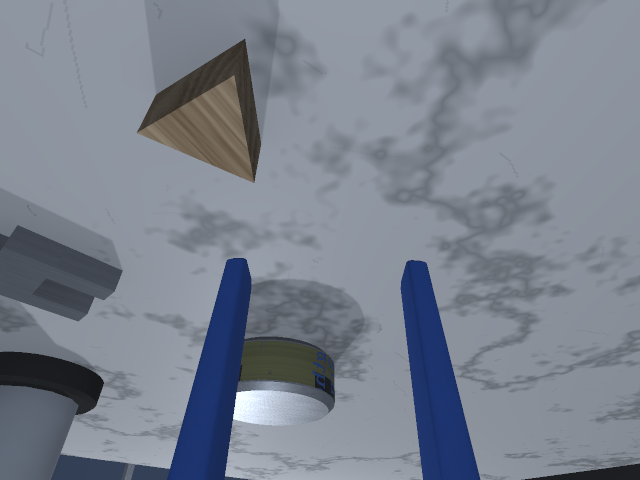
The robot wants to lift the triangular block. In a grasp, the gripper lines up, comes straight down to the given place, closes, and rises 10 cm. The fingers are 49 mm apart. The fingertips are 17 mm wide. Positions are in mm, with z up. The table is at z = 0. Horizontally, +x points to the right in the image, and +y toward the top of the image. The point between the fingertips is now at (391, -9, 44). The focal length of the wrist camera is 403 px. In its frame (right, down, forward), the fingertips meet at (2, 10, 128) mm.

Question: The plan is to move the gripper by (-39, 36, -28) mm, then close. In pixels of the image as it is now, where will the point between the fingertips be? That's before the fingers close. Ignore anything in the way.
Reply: (193, 119)

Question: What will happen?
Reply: It's held firmly, and lifts cleanly.

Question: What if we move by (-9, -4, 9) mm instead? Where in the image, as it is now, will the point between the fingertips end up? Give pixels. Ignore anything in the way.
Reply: (296, 303)

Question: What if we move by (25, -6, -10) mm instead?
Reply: (397, 258)

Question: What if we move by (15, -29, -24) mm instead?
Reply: (362, 265)
